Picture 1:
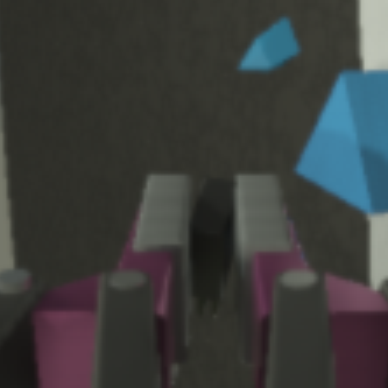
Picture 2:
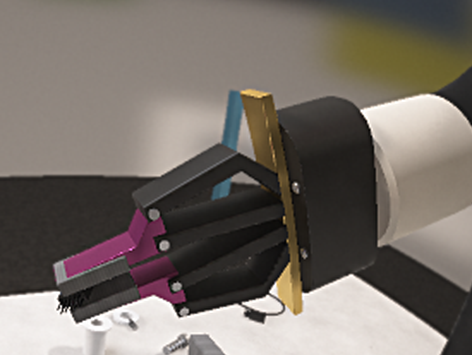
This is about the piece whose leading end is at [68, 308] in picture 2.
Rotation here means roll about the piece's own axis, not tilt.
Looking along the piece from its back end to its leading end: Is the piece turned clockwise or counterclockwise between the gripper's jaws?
clockwise
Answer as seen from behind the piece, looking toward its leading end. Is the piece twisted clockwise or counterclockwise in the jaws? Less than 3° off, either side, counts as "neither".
clockwise
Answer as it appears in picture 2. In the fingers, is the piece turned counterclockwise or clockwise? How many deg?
11° counterclockwise
